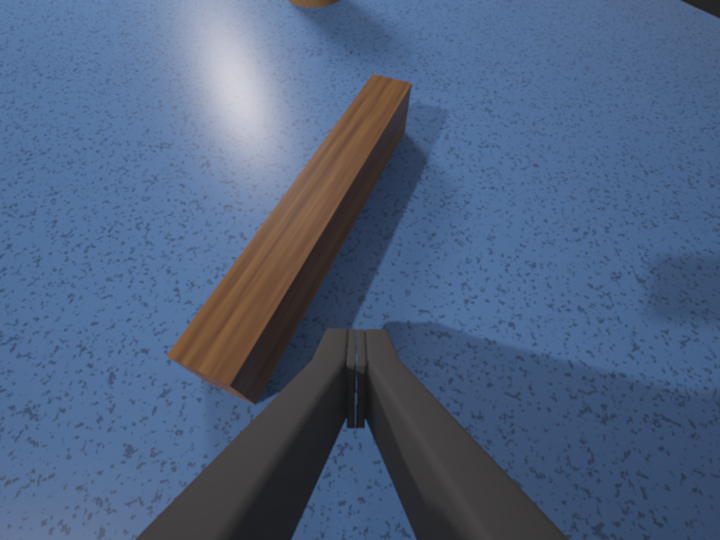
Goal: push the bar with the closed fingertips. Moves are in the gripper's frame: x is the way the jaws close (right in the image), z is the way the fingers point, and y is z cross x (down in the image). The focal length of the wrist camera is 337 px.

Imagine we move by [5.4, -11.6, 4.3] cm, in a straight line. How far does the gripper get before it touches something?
All the way

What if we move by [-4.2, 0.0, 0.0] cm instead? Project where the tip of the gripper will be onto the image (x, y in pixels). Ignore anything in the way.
[229, 354]
